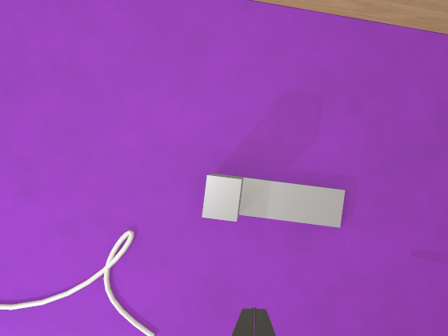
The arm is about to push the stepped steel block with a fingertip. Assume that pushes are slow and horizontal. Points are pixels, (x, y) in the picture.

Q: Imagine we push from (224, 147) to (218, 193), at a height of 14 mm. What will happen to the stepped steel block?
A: It slides, and turns counterclockwise by about 20° (seen from above).
